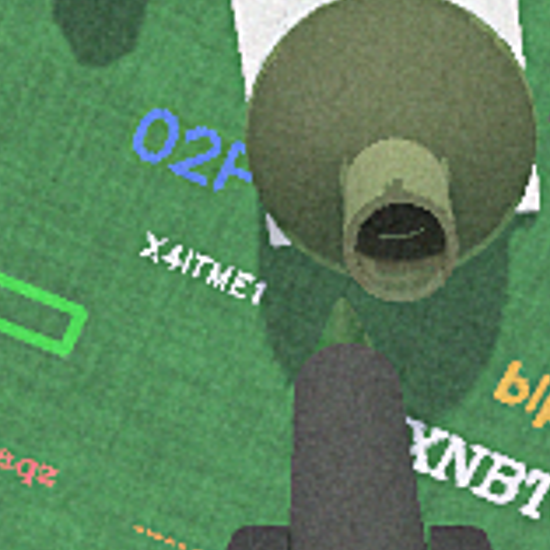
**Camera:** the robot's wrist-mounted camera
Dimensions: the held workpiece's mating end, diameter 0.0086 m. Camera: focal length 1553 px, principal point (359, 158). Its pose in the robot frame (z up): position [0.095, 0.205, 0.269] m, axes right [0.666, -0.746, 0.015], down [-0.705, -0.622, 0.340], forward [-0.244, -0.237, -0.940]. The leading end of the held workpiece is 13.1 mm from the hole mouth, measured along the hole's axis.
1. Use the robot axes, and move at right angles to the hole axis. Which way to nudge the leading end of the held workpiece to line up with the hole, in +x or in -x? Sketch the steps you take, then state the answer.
Move right ≈ 7.0 mm, along [0.69, -0.73, 0.01]
Move away from the camera ≈ -2.6 mm, along [-0.72, -0.68, 0.11]
x: 7.0 × 0.69 + -2.6 × -0.72 = 6.7 mm
So: +x

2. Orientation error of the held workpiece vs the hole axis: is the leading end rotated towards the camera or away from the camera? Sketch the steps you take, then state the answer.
Leading end at (342, 305)
50 mm back along its center line: (353, 488)
If it were straight, that would be at (335, 507)
The difference has a component of 18.6 px towards the camera
At about 11.37 px/mm, that's 18.6 / 11.37 = 1.6 mm
Its tail end leans asin(1.6 / 50) = 2° that way, so its leading end points away from the camera
So: Away

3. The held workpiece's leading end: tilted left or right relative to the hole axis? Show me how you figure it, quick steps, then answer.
Leading end at (342, 305)
50 mm back along its center line: (353, 488)
If it were straight, that would be at (335, 507)
The difference has a component of 19.0 px right
At about 12.35 px/mm, that's 19.0 / 12.35 = 1.5 mm
Its tail end leans asin(1.5 / 50) = 2° that way, so its leading end points left
So: Left

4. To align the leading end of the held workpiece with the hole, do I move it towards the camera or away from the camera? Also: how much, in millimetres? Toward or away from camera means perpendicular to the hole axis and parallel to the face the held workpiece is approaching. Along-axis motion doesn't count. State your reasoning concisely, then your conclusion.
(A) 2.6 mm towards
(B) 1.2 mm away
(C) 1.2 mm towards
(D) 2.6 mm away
Leading end at (342, 305), hole at (400, 247)
Gap along the axis ≈ 13.1 mm
Pushed straight in, it lands at (343, 269)
Its miss has a component of 20.8 px away from the camera
Scale that way ≈ 7.95 px/mm
Offset = 20.8 / 7.95 = 2.6 mm
So: A

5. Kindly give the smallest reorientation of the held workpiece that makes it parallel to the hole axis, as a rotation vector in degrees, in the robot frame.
[0, -3, 0]

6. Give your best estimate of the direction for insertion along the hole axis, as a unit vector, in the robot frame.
[-0.07, -0.08, -0.99]

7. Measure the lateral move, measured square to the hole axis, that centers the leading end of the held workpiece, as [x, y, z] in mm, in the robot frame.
[6.7, -3.3, -0.2]
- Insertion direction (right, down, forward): [0.00, -0.24, 0.97]
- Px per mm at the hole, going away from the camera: 8.0
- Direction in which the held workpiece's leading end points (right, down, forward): [-0.03, -0.20, 0.98]
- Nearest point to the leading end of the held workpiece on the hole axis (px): (403, 281)
